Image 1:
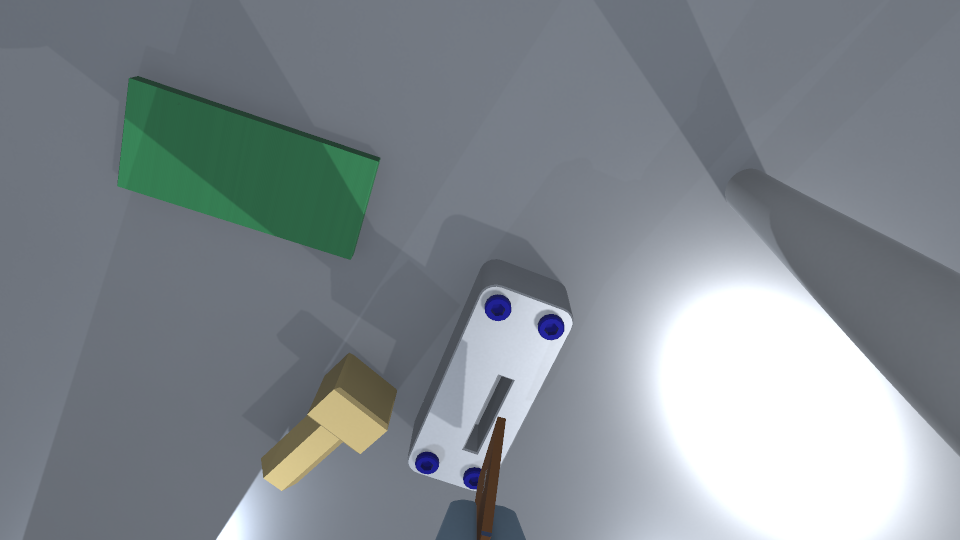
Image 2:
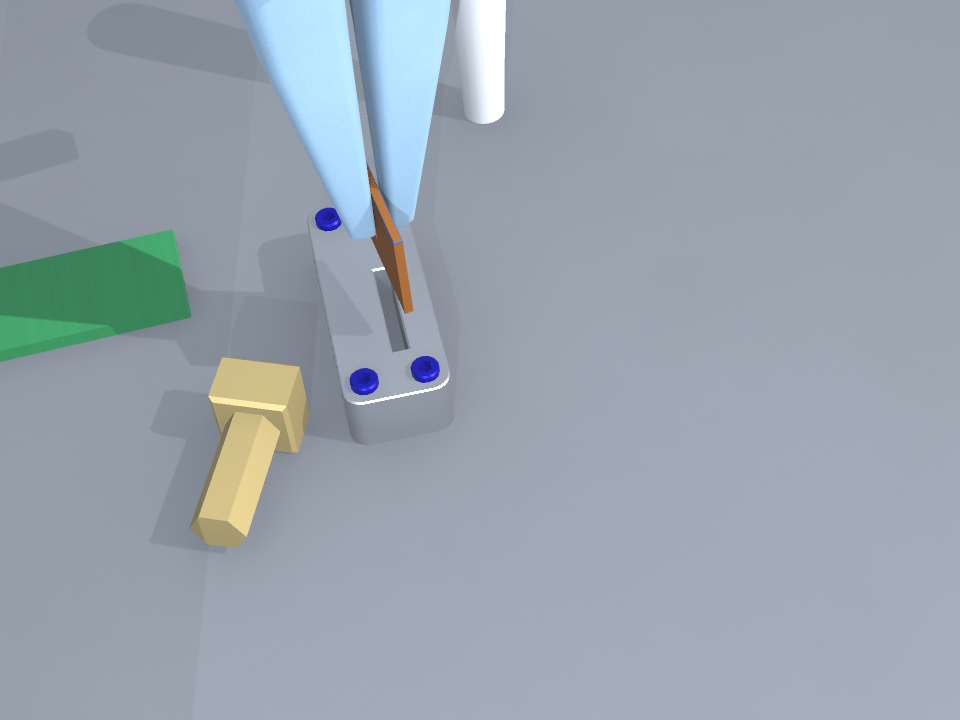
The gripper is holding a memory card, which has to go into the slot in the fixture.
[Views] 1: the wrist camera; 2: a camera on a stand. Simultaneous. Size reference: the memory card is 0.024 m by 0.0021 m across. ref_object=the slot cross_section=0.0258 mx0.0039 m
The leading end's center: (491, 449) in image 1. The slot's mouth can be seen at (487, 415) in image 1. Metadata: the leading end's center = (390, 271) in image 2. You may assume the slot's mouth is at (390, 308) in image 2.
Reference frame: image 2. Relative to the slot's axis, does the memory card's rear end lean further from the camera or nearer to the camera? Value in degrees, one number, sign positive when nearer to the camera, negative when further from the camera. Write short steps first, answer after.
If it were straight, the memory card would be seen about 41° from end-on
It's seen about 30° from end-on
Its rear end leans 41 - 30 = 11° nearer to the camera, so its leading end points further from the camera
Answer: 11

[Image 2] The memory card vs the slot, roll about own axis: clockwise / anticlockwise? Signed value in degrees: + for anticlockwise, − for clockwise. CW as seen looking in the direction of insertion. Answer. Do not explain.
10
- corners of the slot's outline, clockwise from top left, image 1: (499, 376), (512, 380), (476, 453), (463, 449)
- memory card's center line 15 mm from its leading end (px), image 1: (484, 499)
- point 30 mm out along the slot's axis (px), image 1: (486, 496)
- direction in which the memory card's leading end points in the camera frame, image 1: [0.12, -0.55, 0.83]
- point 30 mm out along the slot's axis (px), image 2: (378, 223)
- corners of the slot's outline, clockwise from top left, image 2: (373, 270), (388, 267), (408, 347), (392, 350)
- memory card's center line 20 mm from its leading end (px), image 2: (382, 226)
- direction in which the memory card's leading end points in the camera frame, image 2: [0.03, 0.44, 0.90]
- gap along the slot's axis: 13.1 mm
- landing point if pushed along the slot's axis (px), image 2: (395, 307)
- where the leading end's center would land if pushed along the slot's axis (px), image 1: (492, 417)
